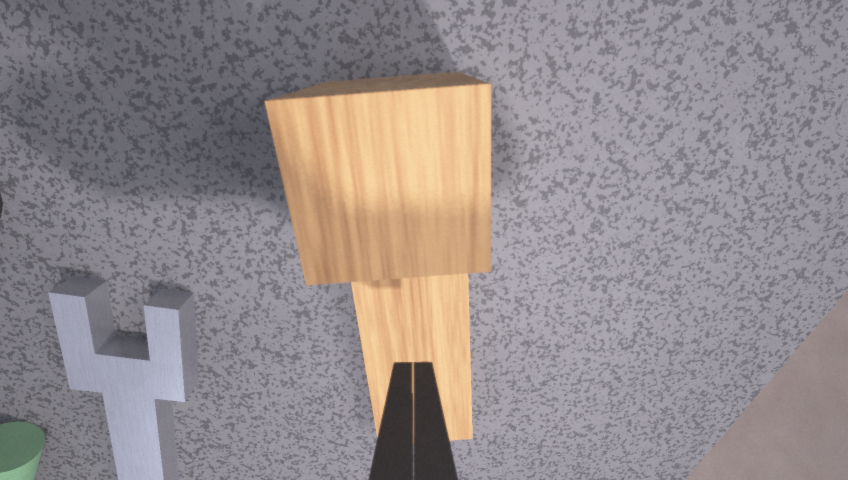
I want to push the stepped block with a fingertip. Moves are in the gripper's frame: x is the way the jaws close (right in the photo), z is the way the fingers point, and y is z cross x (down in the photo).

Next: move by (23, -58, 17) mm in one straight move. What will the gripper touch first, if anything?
The stepped block
